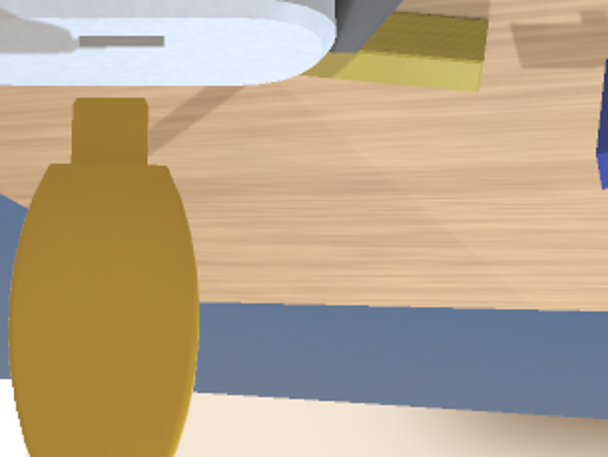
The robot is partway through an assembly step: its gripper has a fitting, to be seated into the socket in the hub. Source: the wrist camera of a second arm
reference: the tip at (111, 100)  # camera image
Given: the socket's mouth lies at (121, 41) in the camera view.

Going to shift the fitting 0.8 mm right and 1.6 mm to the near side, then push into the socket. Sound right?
No. Swing the fitting's tail end 2 degrees to the near side, pivoting on its tip. Twist it 2 degrees clockwise, as seen from its tail end. Then make that move, and slide it straight in.

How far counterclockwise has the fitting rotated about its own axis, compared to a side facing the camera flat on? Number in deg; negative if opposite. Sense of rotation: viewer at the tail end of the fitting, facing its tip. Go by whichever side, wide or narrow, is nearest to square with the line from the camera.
3

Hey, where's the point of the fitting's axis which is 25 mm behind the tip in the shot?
(102, 435)

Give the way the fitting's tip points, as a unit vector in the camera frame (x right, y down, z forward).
[0.02, -0.99, 0.15]

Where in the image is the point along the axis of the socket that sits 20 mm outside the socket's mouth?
(121, 305)

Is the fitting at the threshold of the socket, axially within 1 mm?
no

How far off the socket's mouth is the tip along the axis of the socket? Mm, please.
4.0 mm

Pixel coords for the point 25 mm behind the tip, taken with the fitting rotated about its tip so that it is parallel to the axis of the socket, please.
(110, 434)

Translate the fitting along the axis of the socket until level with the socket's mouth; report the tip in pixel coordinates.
(111, 49)
